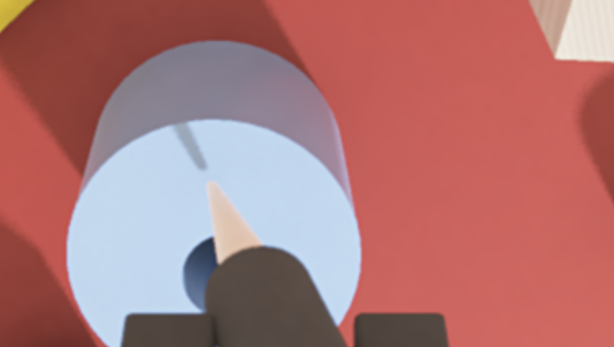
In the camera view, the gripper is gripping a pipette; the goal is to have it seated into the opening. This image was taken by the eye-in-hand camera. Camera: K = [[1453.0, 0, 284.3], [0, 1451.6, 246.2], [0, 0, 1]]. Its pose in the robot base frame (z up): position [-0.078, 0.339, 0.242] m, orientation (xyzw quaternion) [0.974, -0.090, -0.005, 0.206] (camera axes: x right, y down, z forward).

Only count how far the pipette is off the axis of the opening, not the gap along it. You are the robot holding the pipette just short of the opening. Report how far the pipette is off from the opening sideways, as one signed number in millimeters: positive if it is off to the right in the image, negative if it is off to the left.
-3.0 mm

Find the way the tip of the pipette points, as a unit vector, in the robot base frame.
[-0.16, -0.01, -0.99]

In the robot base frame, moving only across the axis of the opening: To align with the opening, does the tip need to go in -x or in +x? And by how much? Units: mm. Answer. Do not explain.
-x, 0.5 mm

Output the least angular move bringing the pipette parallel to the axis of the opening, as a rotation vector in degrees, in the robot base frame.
[0, -9, 0]

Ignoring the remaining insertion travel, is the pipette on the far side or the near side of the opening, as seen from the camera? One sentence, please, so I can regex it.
It is on the near side.

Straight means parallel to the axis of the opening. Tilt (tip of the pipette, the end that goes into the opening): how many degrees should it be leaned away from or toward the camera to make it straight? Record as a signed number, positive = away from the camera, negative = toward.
-2°

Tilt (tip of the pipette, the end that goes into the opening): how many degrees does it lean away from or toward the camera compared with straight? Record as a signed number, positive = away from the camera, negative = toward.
2°

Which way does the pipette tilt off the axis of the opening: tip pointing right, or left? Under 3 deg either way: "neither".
left

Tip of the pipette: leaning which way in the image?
Left
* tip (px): (211, 185)
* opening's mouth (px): (229, 277)
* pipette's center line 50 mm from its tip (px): (272, 328)
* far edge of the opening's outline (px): (228, 319)
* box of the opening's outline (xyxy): [181, 233, 277, 319]
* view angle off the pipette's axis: 21 deg
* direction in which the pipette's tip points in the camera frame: [-0.18, -0.36, 0.91]
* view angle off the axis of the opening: 25 deg
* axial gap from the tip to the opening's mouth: 1.8 mm
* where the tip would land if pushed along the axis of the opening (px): (212, 181)
